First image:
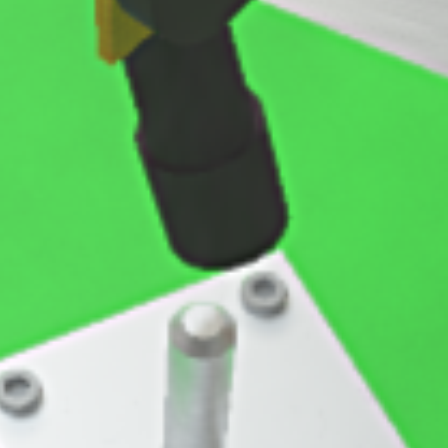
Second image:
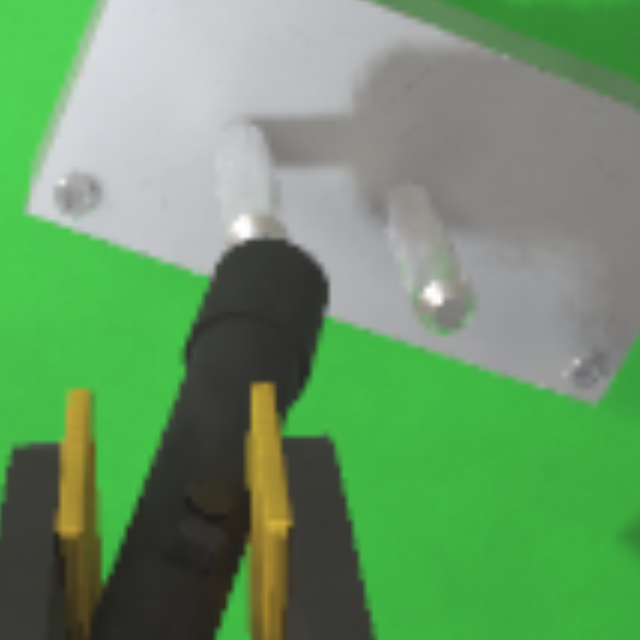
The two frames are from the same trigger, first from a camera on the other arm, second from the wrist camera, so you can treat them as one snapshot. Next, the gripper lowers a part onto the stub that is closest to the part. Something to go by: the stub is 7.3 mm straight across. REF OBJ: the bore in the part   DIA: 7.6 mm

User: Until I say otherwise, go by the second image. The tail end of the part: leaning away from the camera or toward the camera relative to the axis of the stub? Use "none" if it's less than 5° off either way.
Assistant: none
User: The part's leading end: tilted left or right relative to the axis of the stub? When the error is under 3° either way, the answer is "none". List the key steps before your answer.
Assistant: Leading end at (271, 287)
30 mm back along its center line: (208, 475)
If it were straight, that would be at (300, 457)
The difference has a component of 94.6 px left
At about 11.97 px/mm, that's 94.6 / 11.97 = 7.9 mm
Its tail end leans asin(7.9 / 30) = 15° that way, so its leading end points right
=> Right
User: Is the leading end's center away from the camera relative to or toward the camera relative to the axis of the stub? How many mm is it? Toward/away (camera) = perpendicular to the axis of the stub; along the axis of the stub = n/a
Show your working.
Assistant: The second image: leading end at (271, 287), stub at (258, 248)
The first image: leading end at (228, 226), stub at (203, 321)
Let g be the gap along the axis, d the offset away from the second image's camera, and s the offset to the right in the second image
s ≈ 0.6 mm
In the second image it looks 4.2 mm out along the axis: 0.46 g + 0.89 d = 4.2
In the first image it looks 9.3 mm out along the axis: 0.56 g - 0.74 d - 0.38 s = 9.3
Solving: g = 13.8 mm, d = -2.4 mm
=> Toward, 2.4 mm
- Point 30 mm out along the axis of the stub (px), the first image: (217, 132)
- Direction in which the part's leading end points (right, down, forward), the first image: [0.24, 0.57, 0.79]
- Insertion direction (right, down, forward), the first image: [0.00, 0.49, 0.87]
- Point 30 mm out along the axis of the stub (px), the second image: (282, 393)
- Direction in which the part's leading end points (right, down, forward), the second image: [0.29, -0.40, 0.87]
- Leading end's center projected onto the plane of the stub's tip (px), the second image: (261, 228)
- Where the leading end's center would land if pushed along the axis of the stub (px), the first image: (220, 307)
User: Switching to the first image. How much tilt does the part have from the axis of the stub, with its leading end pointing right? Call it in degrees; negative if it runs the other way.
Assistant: 15
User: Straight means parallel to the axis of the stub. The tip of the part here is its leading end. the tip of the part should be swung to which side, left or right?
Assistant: left
